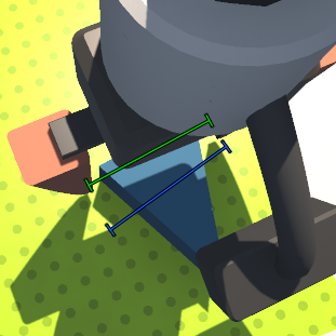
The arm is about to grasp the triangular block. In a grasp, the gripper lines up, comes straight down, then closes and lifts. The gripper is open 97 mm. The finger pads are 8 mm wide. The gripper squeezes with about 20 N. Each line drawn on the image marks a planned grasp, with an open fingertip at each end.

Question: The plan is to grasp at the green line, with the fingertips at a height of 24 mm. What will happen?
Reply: It's held firmly, and lifts cleanly.
